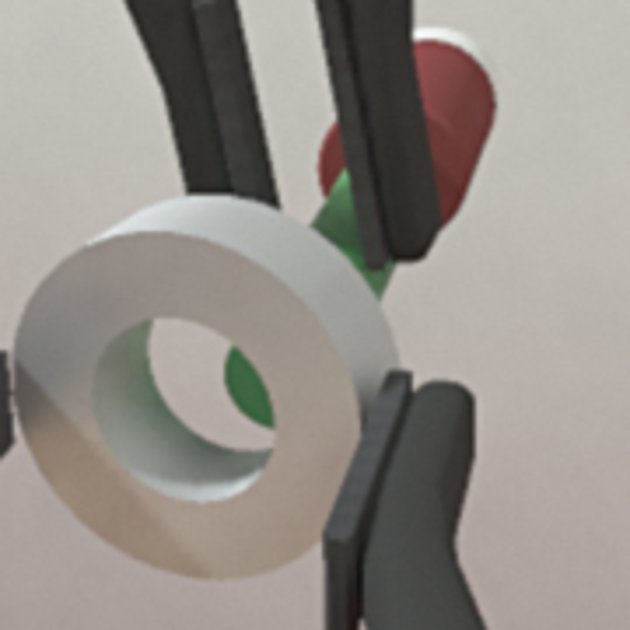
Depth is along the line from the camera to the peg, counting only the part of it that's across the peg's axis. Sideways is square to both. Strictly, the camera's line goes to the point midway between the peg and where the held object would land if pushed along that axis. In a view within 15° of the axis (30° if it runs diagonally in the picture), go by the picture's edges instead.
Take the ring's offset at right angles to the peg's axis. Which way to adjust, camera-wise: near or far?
Far.
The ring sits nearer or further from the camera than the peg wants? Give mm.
Nearer, 1 mm.
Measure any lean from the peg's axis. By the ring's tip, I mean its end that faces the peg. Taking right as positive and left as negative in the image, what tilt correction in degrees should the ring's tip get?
-9°
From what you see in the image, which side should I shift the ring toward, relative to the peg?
The right
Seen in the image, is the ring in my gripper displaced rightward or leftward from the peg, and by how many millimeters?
Leftward, 4 mm
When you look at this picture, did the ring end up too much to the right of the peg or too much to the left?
left
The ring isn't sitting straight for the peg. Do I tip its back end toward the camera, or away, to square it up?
Toward
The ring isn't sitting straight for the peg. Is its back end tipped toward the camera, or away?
Away
